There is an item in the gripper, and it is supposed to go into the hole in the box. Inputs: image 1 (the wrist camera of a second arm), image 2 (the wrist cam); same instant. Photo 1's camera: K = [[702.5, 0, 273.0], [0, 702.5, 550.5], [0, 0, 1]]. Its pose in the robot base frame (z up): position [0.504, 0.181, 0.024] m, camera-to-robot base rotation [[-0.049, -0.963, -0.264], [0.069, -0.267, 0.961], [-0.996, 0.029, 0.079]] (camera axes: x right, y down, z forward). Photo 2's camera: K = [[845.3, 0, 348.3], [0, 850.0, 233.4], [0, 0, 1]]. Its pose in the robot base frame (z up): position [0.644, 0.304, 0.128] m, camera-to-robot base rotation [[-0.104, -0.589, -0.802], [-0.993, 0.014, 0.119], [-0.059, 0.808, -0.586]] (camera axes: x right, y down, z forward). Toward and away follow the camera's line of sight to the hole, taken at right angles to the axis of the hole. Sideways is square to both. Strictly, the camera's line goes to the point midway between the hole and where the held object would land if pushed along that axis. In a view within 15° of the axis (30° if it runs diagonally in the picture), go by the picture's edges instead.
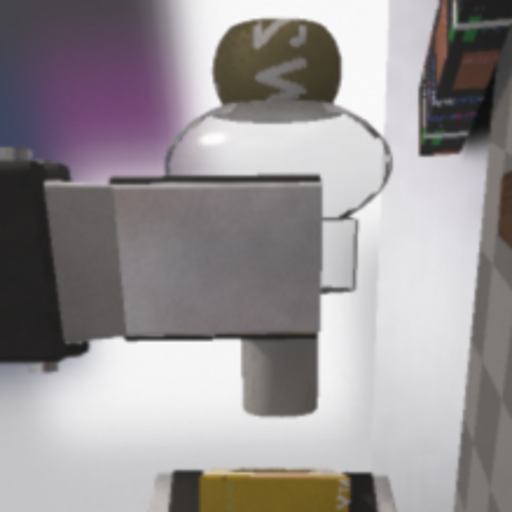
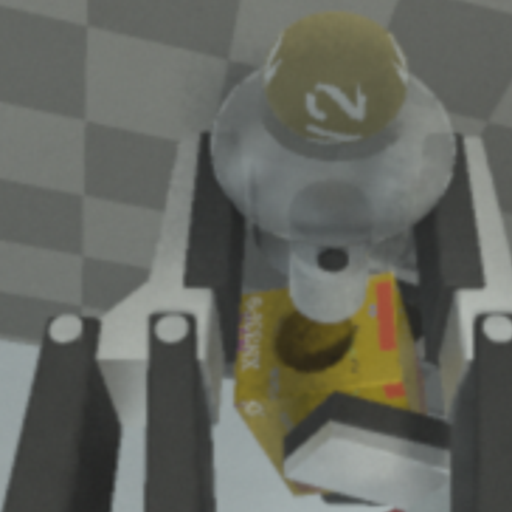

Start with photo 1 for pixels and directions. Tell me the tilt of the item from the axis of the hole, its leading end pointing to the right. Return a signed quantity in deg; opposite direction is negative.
+1

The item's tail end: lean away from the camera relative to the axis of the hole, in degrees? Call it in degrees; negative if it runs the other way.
-14

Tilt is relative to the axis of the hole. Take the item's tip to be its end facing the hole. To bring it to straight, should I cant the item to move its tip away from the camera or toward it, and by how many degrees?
Tip toward the camera, 14°

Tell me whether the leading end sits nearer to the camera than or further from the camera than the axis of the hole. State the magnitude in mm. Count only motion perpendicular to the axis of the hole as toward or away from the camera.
6.5 mm nearer
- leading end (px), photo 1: [280, 409]
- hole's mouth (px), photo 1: [272, 471]
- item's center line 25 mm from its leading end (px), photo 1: [279, 281]
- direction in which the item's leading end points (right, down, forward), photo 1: [0.01, 0.92, 0.40]
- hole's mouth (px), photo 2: [313, 334]
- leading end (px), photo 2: [328, 291]
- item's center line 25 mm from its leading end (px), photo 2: [331, 216]
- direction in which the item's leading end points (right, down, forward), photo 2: [-0.04, 0.62, 0.78]
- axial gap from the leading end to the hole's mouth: 13.1 mm
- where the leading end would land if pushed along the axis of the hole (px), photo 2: [341, 325]
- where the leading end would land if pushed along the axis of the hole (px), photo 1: [279, 472]
